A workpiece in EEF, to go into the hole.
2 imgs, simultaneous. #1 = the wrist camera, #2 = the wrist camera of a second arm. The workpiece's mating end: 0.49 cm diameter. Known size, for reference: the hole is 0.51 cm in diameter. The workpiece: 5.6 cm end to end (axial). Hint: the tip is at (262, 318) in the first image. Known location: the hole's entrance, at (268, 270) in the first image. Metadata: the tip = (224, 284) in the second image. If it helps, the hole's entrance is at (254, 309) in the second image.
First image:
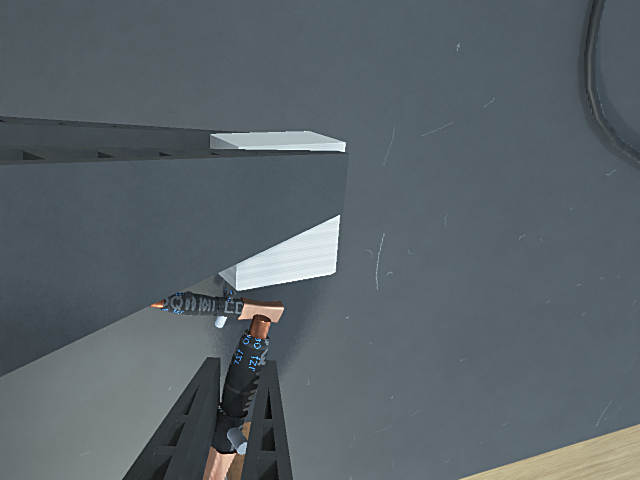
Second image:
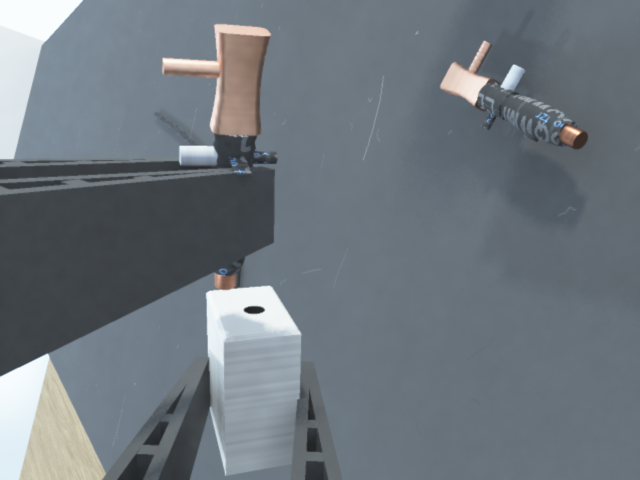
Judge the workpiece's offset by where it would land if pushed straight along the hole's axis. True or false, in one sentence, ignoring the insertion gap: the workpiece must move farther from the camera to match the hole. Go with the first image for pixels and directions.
True, it must move farther from the camera.
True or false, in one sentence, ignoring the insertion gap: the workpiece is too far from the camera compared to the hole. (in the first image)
False, it is not too far from the camera.
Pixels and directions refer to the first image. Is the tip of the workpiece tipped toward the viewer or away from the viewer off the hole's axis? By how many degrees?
Away, 6°
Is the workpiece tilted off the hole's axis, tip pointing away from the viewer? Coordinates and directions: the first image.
Yes
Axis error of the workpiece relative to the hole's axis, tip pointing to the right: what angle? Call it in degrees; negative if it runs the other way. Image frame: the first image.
+15
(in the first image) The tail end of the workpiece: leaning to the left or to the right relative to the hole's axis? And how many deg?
Left, 15°
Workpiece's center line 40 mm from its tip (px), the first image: (219, 451)
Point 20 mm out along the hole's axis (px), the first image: (265, 337)
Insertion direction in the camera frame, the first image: [0.06, -0.94, -0.33]
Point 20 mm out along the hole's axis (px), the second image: (254, 231)
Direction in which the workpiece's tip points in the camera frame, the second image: [-0.14, 0.83, 0.53]
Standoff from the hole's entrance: 9.4 mm
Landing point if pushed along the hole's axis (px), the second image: (225, 322)
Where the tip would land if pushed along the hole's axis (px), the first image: (263, 284)
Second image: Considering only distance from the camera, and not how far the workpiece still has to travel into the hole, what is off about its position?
It is too close to the camera
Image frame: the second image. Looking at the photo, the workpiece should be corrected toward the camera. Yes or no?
No
